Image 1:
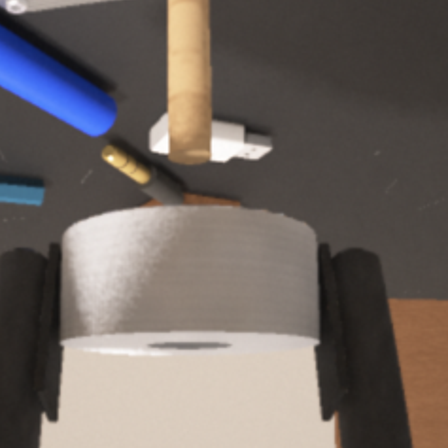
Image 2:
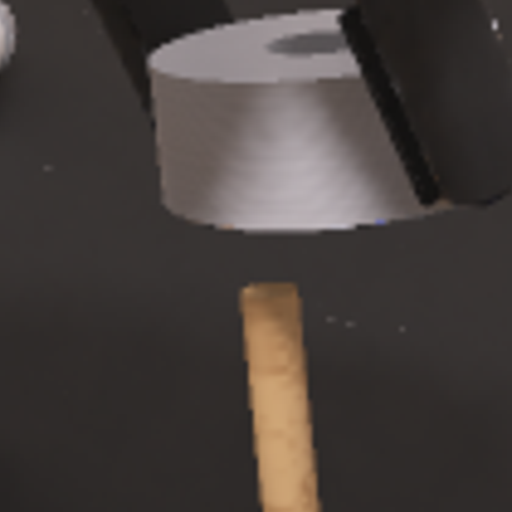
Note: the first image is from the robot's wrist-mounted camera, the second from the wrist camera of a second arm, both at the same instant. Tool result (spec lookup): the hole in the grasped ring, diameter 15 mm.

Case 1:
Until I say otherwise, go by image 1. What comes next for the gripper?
Move the grasped ring 12 mm to the near side. Then guide it straight on.
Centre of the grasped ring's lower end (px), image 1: (189, 240)
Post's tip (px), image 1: (190, 156)
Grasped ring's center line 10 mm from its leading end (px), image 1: (189, 295)
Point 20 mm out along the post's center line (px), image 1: (190, 275)
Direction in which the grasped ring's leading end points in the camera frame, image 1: [0.00, -0.98, 0.22]
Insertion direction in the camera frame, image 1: [0.00, -0.98, 0.22]
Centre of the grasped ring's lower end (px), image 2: (335, 184)
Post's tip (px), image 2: (269, 290)
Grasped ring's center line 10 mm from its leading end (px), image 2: (328, 109)
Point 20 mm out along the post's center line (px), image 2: (253, 139)
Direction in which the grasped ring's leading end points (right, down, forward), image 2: [0.11, 0.97, 0.22]
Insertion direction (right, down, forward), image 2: [0.11, 0.97, 0.22]
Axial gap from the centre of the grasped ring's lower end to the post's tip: 11 mm
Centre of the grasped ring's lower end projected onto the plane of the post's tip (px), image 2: (343, 267)
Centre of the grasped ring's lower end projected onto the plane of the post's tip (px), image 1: (188, 180)
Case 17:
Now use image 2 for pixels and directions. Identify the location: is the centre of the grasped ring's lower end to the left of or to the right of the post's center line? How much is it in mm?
10 mm right
